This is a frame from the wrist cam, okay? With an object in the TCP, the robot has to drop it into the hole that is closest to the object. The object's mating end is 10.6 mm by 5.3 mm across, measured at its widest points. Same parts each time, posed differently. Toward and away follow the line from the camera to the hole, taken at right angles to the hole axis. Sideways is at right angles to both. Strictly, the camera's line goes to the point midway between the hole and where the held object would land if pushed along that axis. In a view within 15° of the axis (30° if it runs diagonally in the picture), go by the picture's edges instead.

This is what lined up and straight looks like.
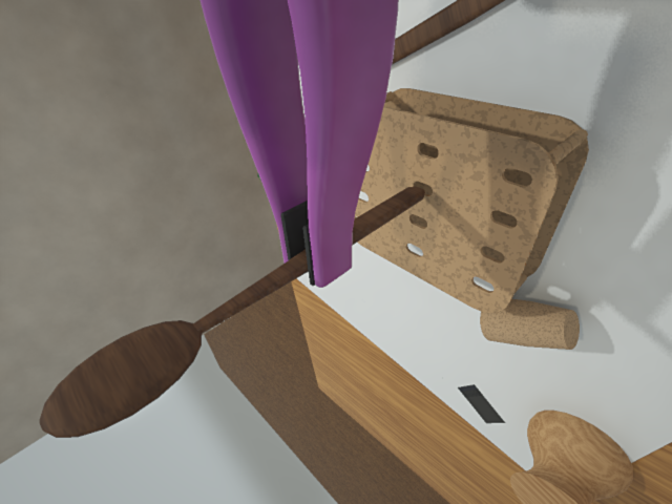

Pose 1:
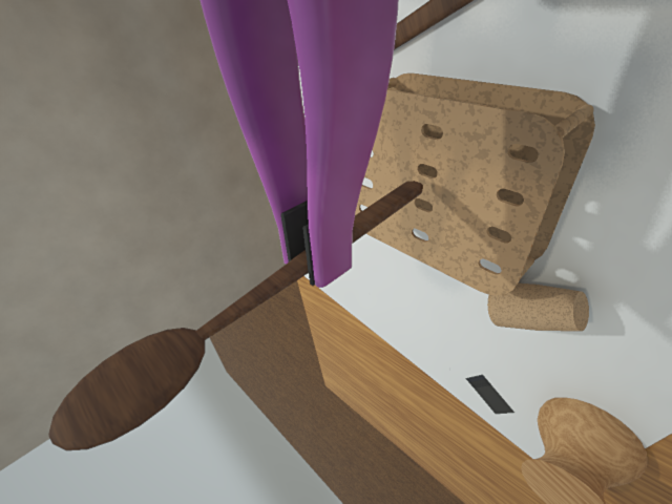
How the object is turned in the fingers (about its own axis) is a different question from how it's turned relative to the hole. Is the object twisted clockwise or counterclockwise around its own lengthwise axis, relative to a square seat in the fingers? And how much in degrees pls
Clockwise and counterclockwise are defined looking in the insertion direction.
0 degrees

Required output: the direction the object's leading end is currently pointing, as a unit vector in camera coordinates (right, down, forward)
[0.70, -0.50, 0.51]

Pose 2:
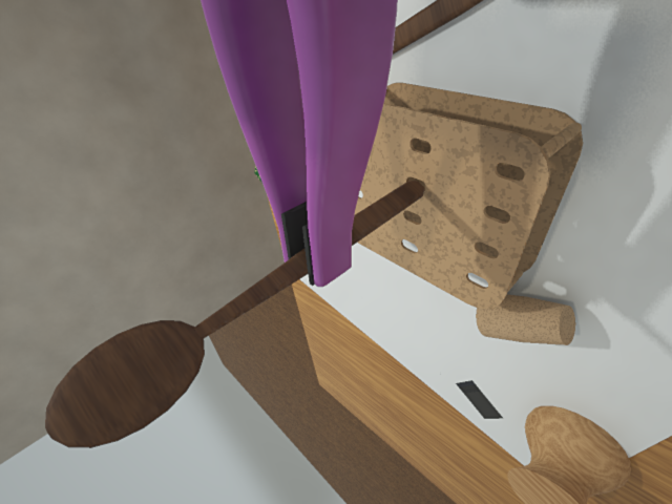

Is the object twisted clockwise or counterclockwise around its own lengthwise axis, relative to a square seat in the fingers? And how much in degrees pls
25 degrees clockwise

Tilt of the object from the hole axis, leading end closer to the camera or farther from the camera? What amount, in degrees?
1 degree closer

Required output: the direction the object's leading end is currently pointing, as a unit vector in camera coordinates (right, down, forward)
[0.71, -0.49, 0.51]

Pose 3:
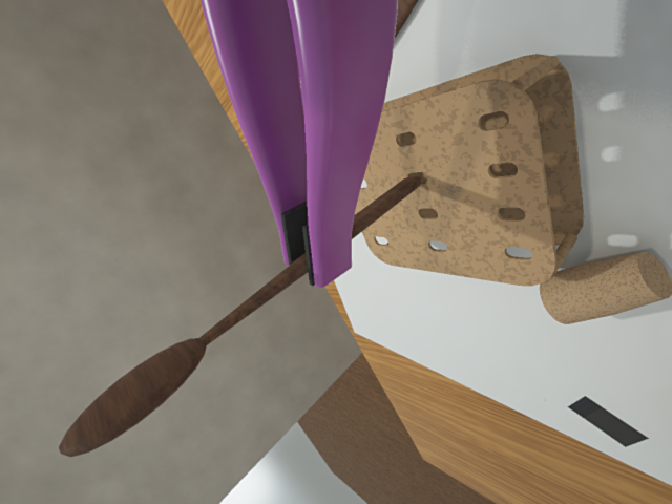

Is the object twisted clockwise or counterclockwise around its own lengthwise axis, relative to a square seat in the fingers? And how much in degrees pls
23 degrees counterclockwise

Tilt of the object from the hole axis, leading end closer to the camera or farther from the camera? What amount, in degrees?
0 degrees

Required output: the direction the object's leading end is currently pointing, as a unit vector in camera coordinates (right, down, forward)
[0.68, -0.54, 0.50]

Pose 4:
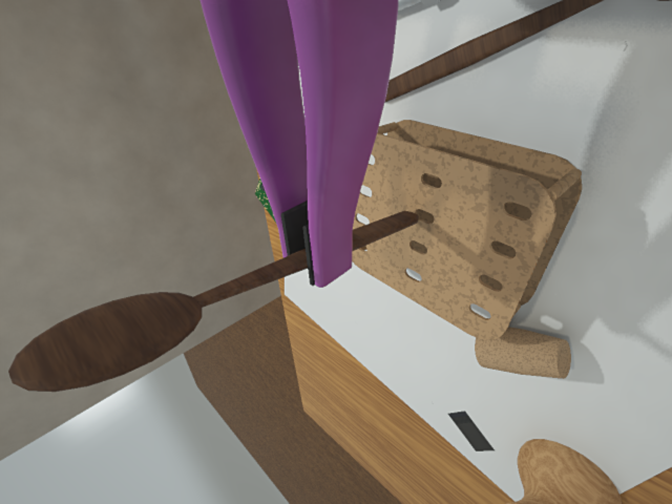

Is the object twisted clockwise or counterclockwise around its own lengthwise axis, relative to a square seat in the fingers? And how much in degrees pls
0 degrees

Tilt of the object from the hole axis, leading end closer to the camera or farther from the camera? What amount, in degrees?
7 degrees farther

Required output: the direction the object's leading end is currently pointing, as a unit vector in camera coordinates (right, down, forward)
[0.69, -0.28, 0.67]

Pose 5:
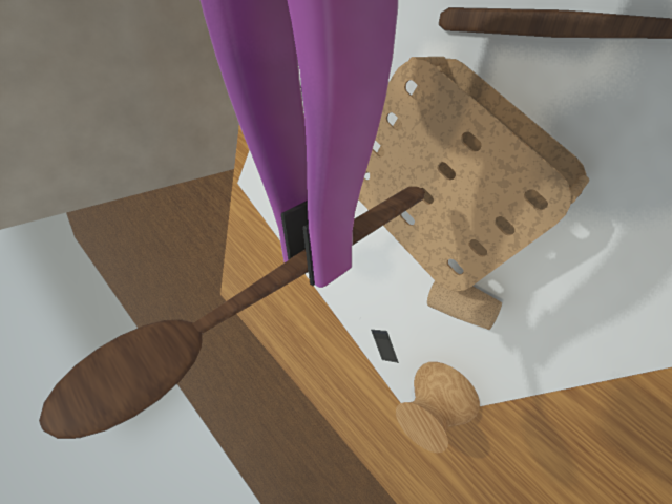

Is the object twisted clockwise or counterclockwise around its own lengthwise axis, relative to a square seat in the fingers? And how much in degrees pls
4 degrees clockwise

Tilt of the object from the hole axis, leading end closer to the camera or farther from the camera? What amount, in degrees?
8 degrees closer

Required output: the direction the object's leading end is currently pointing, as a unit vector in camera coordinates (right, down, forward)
[0.71, -0.46, 0.53]

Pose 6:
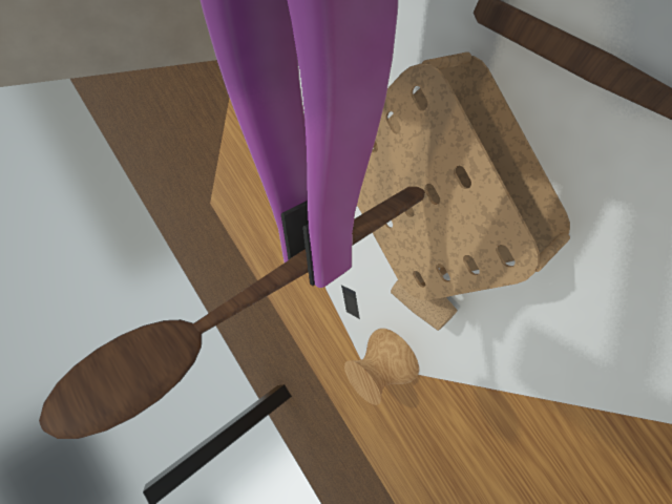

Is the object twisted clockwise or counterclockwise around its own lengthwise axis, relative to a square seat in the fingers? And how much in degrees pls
4 degrees clockwise

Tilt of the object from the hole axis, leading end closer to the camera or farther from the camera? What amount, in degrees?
0 degrees

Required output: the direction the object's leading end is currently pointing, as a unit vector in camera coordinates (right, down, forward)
[0.71, -0.46, 0.53]

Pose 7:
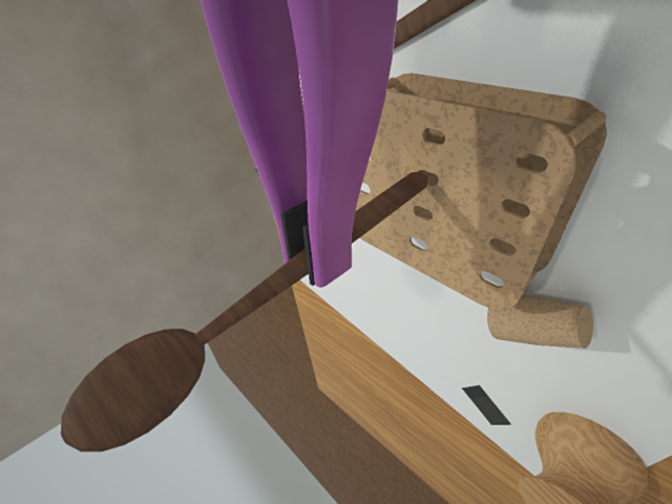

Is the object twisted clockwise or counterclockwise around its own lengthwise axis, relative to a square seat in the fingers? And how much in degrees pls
18 degrees clockwise

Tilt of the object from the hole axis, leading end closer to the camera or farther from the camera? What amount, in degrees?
6 degrees closer

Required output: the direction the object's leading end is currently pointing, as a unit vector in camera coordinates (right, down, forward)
[0.72, -0.54, 0.43]
